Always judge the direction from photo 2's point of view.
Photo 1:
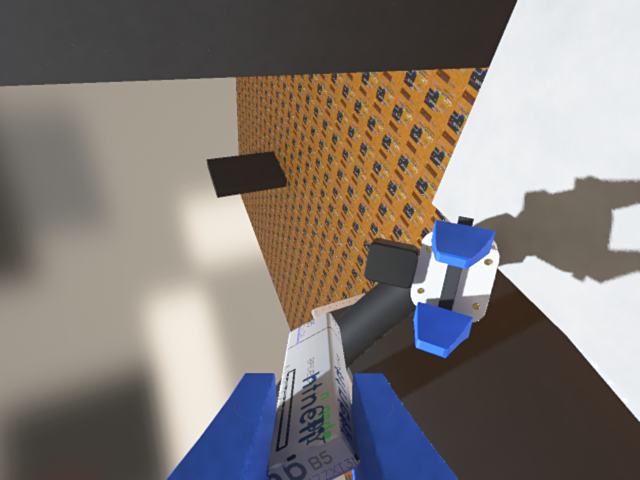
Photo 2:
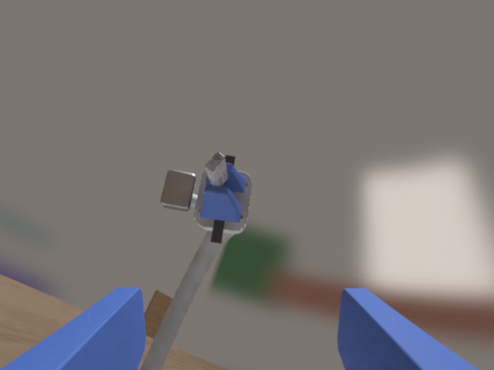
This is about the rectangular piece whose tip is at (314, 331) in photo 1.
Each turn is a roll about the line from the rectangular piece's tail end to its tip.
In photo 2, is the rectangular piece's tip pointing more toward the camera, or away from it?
Toward

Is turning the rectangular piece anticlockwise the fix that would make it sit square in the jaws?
Yes

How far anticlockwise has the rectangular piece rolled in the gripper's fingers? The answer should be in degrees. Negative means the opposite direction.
-31

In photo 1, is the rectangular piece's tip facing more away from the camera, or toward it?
Away
